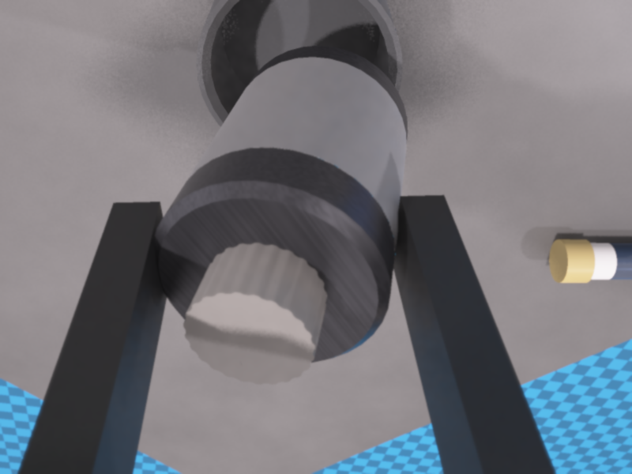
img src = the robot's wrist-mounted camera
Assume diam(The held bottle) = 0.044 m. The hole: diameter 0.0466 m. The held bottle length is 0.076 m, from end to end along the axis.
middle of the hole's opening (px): (299, 75)
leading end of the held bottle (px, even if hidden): (324, 125)
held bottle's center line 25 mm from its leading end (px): (306, 175)
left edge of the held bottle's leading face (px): (250, 119)
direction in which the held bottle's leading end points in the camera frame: [0.17, -0.62, 0.77]
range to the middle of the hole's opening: 15.5 cm
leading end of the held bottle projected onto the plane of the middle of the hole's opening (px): (323, 114)
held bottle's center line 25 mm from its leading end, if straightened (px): (326, 178)
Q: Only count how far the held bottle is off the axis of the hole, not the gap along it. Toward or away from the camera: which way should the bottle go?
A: Toward the camera
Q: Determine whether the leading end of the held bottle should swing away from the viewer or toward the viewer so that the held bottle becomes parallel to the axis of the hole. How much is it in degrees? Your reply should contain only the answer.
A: 1° toward
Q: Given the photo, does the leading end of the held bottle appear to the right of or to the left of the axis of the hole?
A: right
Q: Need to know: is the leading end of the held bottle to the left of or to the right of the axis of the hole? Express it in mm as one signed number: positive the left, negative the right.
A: -6
